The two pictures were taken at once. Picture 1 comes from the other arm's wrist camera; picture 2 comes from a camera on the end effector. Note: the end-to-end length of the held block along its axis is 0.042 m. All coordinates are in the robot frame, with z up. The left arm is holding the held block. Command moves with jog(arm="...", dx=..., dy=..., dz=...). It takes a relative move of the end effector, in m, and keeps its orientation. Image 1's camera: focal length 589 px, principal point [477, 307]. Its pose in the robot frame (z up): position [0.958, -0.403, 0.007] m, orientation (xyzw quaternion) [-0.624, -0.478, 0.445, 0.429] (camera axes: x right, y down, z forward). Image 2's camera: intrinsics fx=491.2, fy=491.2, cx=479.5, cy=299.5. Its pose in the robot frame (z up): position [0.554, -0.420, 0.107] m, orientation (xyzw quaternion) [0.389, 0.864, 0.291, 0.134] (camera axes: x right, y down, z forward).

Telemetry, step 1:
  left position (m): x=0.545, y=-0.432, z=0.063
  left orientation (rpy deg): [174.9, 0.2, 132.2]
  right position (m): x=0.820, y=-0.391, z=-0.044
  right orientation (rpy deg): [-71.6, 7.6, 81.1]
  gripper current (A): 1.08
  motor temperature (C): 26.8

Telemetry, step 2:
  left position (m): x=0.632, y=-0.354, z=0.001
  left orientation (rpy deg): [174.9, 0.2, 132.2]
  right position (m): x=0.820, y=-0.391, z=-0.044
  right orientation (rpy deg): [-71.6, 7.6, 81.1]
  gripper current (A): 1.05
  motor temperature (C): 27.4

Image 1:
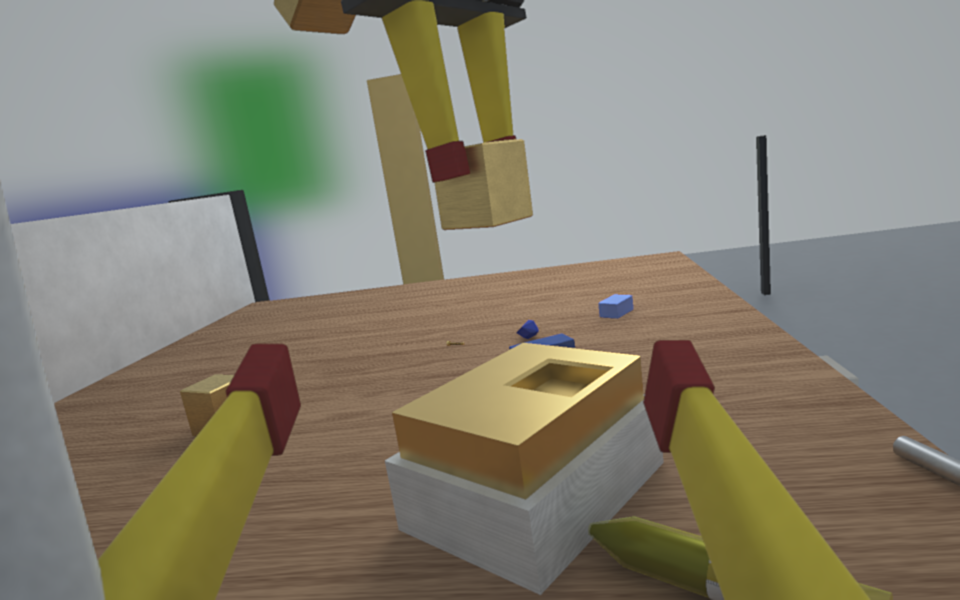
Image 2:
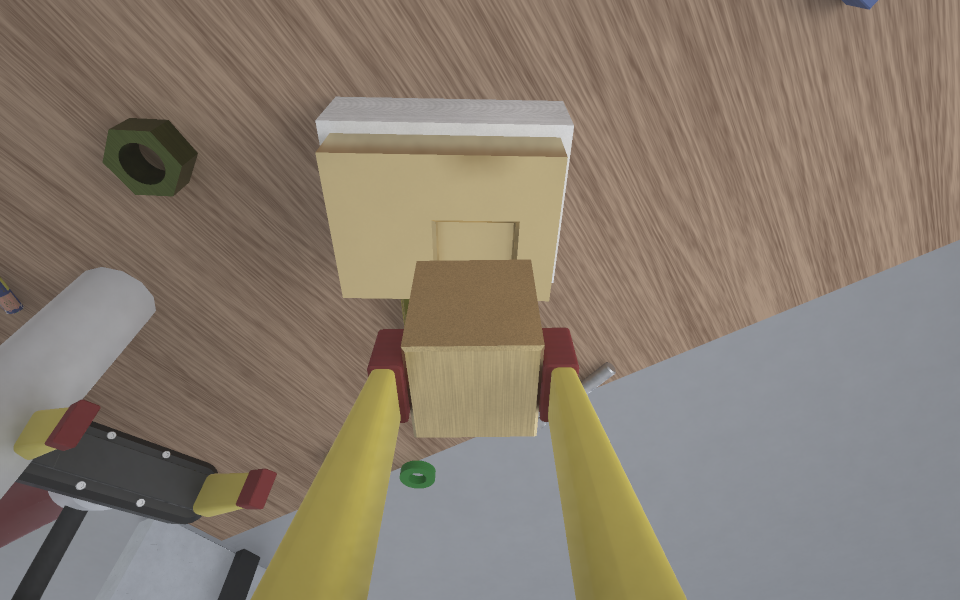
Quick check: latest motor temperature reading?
27.4 C

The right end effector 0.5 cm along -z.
jog(arm="right", dx=0.000, dy=0.000, dz=-0.005)
